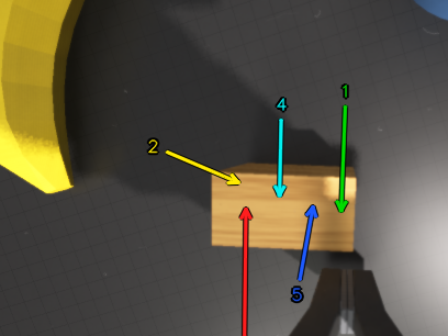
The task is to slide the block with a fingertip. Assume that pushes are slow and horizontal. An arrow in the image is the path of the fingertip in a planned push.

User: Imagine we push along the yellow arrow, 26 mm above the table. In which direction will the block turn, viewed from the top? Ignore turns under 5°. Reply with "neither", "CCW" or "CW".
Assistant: neither

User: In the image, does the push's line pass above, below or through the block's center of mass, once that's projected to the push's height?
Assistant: Through it

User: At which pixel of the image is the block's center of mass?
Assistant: [292, 200]

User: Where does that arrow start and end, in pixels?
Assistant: From [167, 152] to [238, 182]
